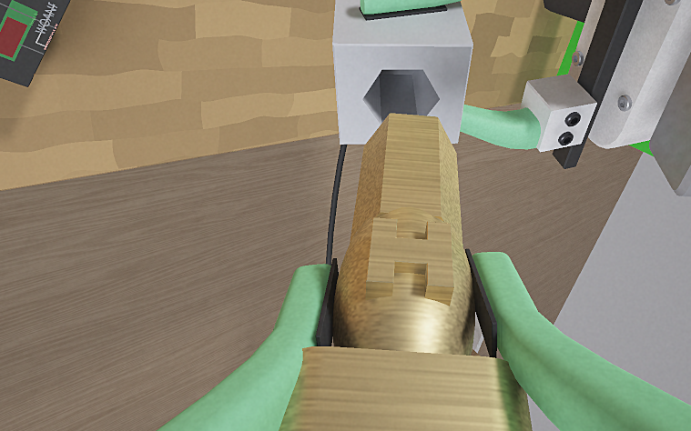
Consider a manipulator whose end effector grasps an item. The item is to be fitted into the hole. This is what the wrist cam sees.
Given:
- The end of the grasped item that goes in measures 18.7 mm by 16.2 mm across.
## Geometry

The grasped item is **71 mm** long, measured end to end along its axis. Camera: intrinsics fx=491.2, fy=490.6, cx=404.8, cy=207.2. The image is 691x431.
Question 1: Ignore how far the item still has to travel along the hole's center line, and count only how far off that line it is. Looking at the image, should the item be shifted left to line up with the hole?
Yes

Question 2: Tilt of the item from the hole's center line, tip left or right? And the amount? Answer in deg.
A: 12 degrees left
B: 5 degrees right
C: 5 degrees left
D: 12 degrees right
B

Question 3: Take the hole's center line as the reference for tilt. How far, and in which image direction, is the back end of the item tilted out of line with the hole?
5° to the left

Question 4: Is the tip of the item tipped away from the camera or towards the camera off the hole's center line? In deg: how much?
Away, 3 degrees

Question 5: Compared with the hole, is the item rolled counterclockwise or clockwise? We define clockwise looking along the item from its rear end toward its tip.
Clockwise

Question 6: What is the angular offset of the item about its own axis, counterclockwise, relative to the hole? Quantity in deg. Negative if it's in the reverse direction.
-2

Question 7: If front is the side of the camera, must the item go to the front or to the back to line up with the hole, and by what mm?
To the back, 6.1 mm.

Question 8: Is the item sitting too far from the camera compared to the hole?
No

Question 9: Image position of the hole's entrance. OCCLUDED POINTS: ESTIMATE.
(401, 99)

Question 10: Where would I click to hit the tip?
(410, 146)

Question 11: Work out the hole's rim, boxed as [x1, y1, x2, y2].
[364, 69, 438, 126]

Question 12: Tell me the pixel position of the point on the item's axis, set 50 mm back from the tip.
(401, 382)

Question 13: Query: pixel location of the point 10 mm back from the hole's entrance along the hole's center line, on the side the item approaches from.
(403, 124)

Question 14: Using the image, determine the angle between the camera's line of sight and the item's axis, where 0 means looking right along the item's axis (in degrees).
38 degrees

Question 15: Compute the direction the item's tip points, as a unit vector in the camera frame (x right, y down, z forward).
[0.03, -0.70, 0.71]

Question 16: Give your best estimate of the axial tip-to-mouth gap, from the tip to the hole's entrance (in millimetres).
25.1 mm

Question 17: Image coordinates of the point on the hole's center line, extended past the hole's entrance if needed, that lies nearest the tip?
(408, 168)

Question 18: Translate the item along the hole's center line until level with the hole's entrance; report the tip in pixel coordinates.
(403, 77)

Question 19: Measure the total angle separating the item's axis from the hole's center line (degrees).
6 degrees
